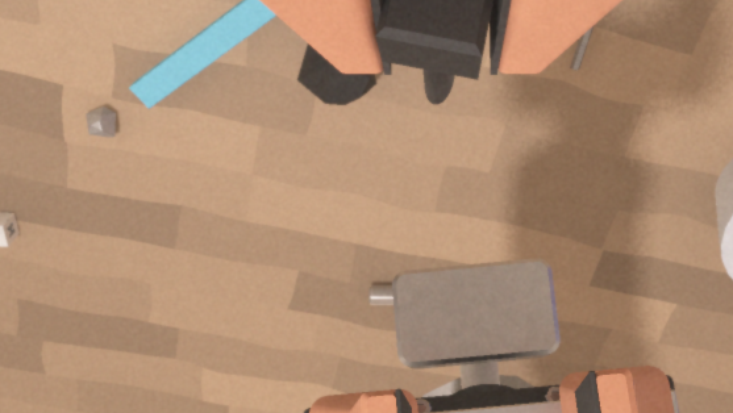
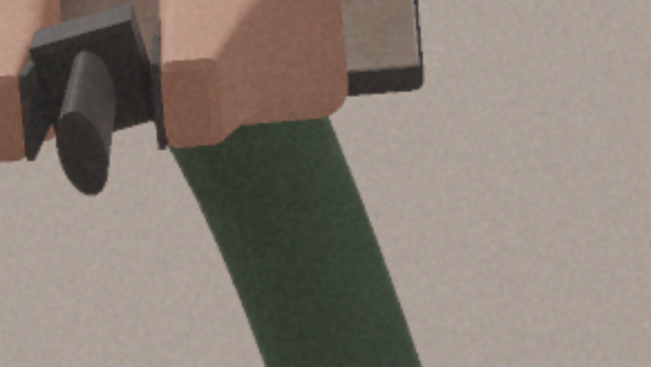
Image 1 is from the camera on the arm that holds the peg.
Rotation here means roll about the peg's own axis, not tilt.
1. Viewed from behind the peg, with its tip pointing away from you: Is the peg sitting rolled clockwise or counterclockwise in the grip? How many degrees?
Clockwise, 11.1°

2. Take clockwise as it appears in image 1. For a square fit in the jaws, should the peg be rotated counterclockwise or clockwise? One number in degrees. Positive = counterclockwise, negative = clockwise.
+11.1

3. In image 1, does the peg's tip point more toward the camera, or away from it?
Away
